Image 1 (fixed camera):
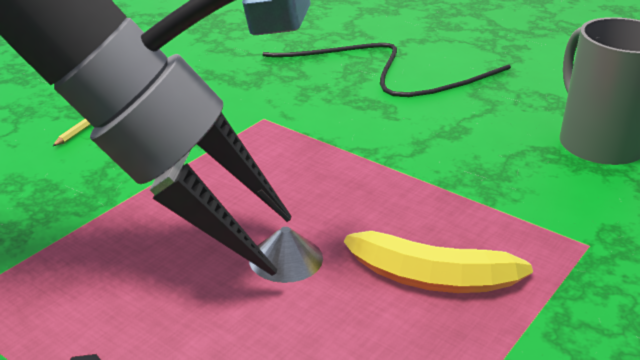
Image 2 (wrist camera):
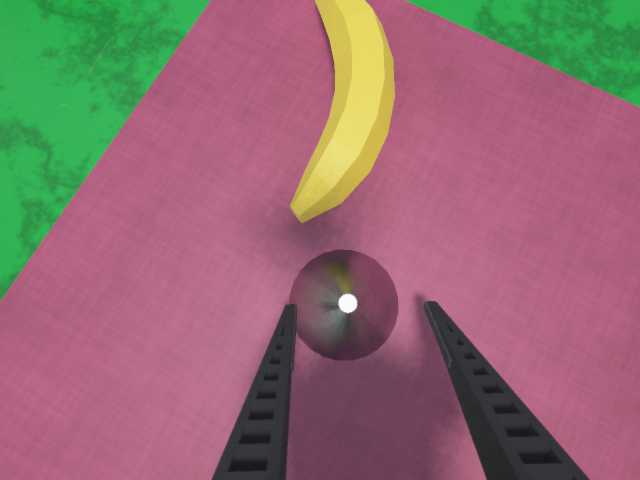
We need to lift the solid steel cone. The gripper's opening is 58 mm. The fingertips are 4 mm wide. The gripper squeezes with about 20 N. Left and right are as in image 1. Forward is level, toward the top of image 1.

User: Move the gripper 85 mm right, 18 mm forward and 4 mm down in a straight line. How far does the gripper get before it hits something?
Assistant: About 70 mm
